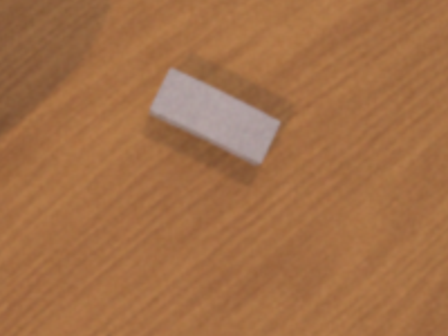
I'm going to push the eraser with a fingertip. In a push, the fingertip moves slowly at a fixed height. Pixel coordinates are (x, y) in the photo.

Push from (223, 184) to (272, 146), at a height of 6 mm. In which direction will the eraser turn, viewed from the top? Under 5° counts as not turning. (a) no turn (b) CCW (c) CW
b
